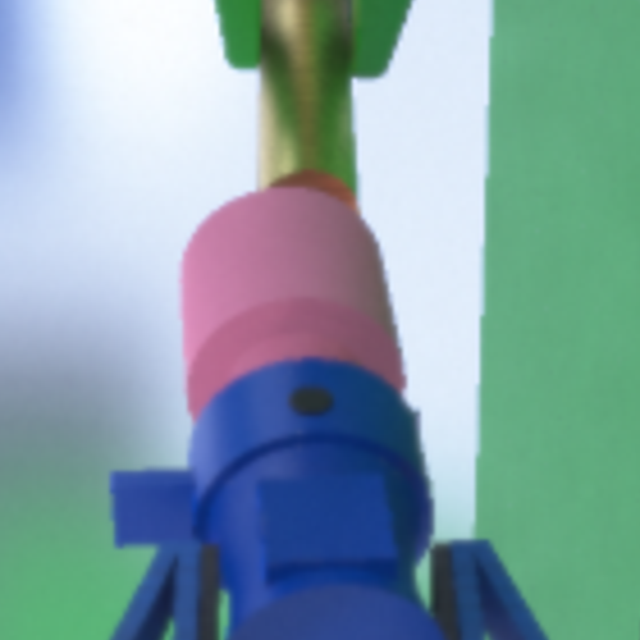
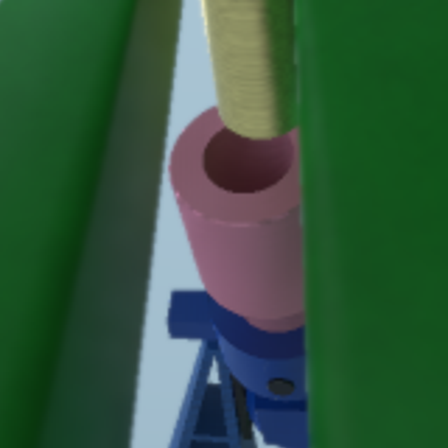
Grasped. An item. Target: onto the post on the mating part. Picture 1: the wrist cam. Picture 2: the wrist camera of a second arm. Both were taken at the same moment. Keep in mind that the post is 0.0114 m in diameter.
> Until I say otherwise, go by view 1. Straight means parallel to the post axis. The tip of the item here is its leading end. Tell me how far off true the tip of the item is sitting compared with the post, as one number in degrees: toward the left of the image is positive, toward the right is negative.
4.0°
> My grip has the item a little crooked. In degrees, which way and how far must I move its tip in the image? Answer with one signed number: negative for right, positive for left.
-4.0°
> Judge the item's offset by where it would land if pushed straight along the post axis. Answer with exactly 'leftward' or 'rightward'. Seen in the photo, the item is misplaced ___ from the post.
leftward
